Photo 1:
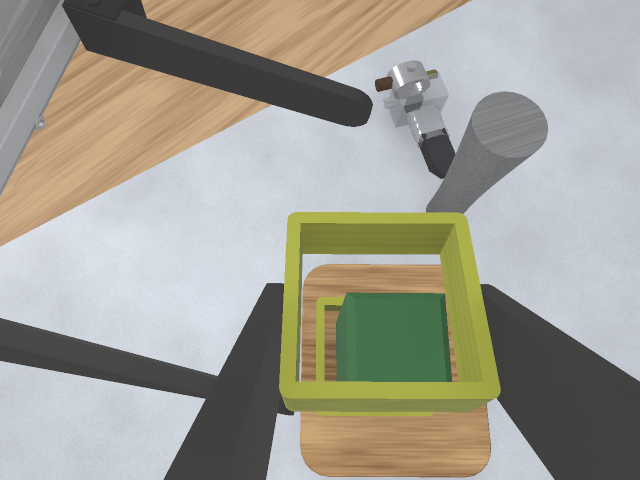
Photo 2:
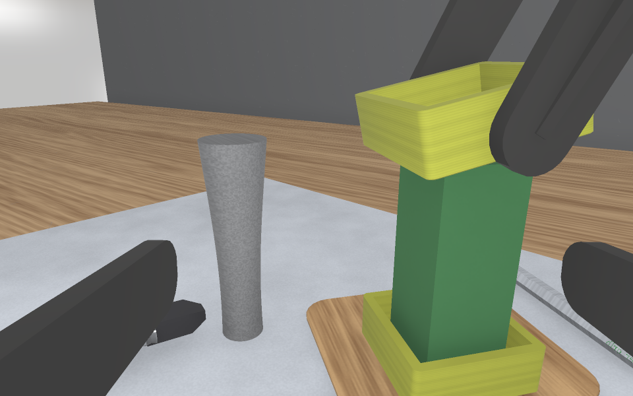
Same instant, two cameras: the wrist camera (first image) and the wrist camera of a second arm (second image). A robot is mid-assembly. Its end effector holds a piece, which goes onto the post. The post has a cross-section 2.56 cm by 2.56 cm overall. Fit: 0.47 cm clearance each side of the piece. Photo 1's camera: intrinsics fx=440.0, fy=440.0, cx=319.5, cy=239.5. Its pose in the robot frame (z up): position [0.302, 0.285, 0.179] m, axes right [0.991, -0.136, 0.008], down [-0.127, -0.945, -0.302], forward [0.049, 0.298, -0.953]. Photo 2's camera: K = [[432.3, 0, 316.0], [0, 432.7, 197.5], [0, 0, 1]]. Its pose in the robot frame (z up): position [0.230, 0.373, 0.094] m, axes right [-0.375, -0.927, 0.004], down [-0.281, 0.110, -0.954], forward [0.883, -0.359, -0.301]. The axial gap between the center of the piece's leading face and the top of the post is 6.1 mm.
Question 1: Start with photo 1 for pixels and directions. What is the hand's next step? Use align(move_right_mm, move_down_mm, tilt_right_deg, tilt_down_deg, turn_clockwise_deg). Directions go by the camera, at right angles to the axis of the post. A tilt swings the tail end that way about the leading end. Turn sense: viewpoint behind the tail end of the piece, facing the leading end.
align(6.6, 4.9, 0, 13, 0)
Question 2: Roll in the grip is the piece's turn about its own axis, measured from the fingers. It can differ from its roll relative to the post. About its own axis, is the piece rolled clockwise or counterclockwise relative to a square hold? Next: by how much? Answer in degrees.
0°
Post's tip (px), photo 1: [399, 342]
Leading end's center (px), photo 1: [375, 319]
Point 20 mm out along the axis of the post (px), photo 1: [417, 335]
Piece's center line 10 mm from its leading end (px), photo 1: [380, 303]
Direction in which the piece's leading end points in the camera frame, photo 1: [0.00, 0.50, 0.86]
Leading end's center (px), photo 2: [463, 139]
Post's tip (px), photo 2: [463, 156]
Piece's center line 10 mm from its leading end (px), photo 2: [459, 100]
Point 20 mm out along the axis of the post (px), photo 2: [471, 82]
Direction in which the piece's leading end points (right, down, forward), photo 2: [0.21, 0.91, 0.35]
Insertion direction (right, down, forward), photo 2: [0.00, 0.95, 0.30]
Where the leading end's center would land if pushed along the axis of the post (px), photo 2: [460, 162]
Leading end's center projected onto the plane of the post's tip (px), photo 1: [372, 322]
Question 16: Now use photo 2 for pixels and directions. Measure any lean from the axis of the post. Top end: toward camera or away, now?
toward
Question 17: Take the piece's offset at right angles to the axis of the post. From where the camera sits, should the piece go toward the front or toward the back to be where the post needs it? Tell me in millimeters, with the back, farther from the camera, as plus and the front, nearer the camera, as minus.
+8.2 mm
